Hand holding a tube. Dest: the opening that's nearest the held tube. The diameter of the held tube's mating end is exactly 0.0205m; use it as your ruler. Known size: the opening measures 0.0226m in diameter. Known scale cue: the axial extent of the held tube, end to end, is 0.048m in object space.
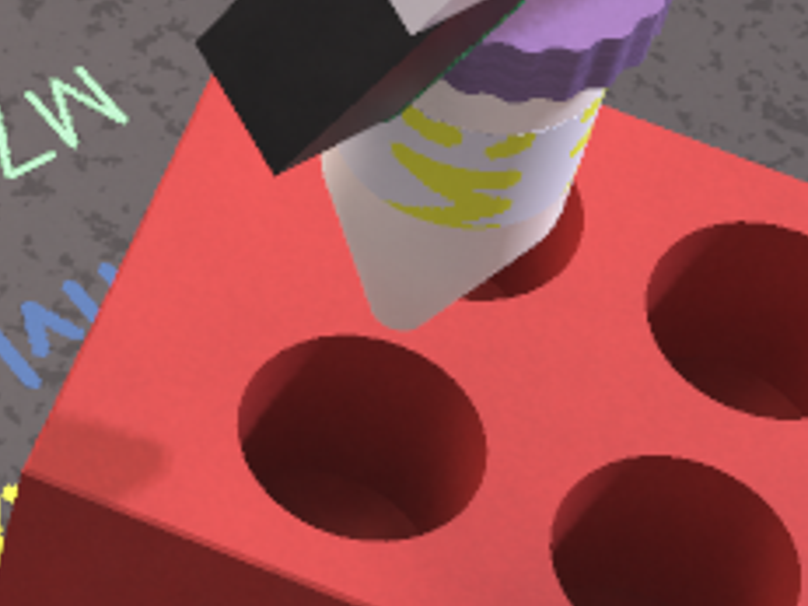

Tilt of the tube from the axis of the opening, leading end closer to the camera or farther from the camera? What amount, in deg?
0 deg

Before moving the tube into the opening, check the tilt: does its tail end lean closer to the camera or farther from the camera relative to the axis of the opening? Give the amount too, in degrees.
0 deg

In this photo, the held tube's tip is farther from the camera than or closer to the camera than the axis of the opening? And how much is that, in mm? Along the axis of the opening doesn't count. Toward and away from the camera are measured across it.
0.5 mm closer
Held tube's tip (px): (399, 306)
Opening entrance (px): (362, 437)
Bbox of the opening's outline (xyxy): [237, 335, 486, 541]
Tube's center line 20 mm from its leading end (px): (447, 156)
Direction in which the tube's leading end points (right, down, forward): [-0.09, 0.54, 0.84]
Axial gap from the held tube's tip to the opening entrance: 19.2 mm
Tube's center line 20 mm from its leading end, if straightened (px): (451, 159)
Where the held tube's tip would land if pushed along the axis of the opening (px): (353, 438)
